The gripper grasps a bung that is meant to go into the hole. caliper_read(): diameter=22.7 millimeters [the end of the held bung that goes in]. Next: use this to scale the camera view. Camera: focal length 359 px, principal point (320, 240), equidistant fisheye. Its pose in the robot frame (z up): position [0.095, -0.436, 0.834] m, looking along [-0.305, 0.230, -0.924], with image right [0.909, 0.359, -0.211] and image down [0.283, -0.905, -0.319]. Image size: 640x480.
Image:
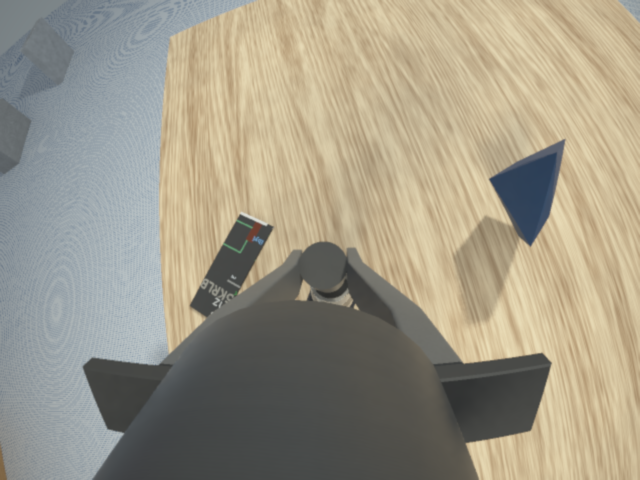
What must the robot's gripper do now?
Shift the bung 1.3 mm right. Then slide it straight in.
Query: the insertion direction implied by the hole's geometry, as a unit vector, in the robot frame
[-0.16, 0.00, -0.99]
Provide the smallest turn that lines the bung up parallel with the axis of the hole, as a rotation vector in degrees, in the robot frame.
[-2, 1, 0]
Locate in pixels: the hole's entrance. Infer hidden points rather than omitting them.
(330, 280)
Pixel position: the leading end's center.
(327, 275)
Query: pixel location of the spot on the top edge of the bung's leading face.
(327, 258)
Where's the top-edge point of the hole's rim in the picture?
(330, 262)
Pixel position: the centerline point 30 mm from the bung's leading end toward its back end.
(323, 266)
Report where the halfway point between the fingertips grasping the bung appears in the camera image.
(324, 263)
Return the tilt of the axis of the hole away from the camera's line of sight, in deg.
9°
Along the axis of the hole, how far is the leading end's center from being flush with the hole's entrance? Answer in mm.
Can't tell exactly when looking along the axis: roughly 3 to 27 mm. A side view would settle it.
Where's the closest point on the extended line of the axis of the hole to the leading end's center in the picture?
(329, 275)
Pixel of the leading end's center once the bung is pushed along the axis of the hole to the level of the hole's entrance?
(328, 279)
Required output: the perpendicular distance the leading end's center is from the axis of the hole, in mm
1.3 mm
